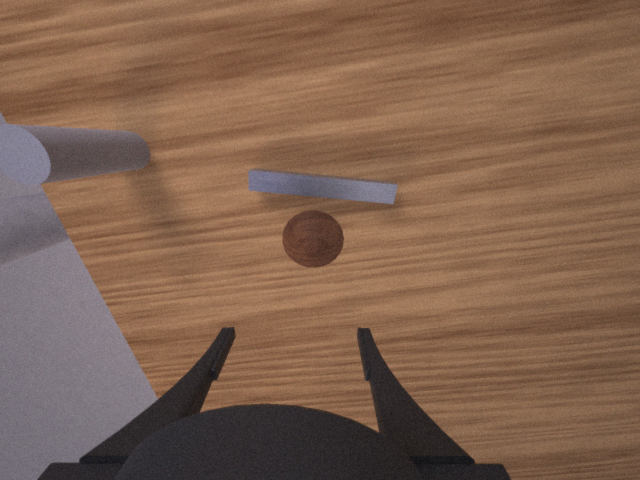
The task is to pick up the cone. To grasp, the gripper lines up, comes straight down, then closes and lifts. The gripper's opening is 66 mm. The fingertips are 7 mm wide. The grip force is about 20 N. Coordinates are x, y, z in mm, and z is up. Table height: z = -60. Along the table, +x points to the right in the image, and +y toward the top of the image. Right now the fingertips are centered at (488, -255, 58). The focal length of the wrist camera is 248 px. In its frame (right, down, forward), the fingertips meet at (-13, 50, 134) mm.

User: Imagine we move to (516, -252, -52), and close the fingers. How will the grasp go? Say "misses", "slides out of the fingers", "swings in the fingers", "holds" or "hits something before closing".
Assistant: hits something before closing
